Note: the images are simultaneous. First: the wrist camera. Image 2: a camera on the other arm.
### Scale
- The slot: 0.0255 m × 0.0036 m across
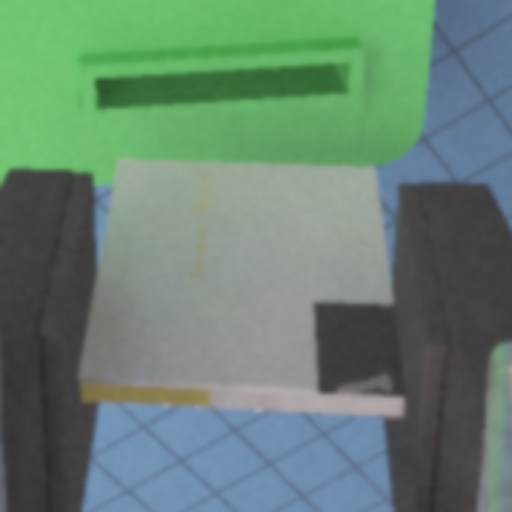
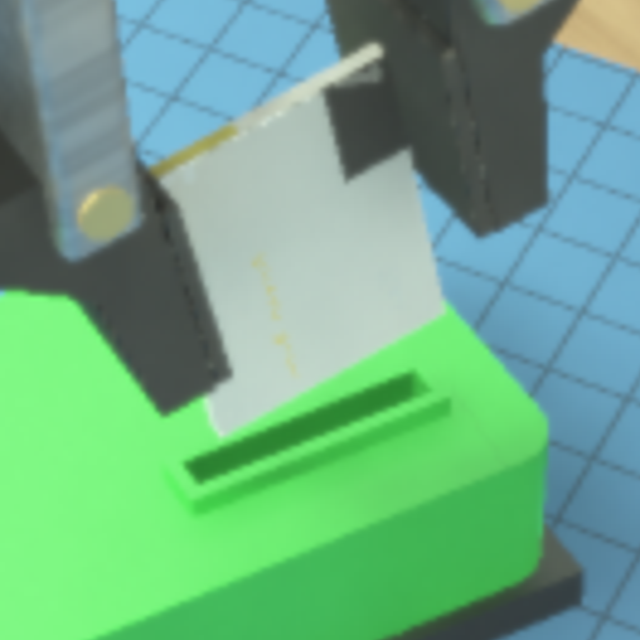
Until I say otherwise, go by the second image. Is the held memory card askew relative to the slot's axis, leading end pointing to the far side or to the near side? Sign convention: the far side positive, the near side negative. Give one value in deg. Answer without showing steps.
4
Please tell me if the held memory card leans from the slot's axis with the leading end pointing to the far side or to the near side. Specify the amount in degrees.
4 degrees to the far side
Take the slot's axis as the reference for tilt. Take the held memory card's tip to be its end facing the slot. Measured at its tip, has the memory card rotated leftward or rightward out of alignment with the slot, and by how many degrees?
Rightward, 10°
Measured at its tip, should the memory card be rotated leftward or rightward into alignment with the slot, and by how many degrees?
Leftward, 10°
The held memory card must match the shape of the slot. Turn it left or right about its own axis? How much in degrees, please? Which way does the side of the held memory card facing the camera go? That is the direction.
0 degrees
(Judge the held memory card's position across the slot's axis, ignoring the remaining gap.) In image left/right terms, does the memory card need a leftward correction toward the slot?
Yes
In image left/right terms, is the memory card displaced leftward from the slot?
No
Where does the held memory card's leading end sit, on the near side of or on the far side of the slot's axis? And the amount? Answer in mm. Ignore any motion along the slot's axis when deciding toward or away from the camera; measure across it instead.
3.0 mm to the near side
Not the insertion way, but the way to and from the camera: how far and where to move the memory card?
3.0 mm farther from the camera
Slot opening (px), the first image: (223, 86)
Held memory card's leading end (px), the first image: (245, 171)
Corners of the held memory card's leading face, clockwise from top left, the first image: (118, 157), (374, 166), (373, 185), (118, 176)
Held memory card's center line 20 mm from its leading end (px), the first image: (242, 300)
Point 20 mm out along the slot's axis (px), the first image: (261, 198)
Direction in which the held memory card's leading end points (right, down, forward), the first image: [0.08, -0.40, 0.91]
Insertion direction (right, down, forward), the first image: [-0.11, -0.42, 0.90]
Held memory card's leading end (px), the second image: (329, 370)
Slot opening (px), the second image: (307, 426)
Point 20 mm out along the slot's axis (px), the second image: (304, 268)
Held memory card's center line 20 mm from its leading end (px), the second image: (286, 216)
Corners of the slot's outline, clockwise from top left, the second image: (180, 462), (414, 368), (433, 391), (197, 485)
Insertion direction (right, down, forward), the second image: [0.08, 0.64, 0.76]
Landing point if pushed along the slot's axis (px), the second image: (330, 447)
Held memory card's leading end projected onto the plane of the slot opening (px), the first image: (227, 117)
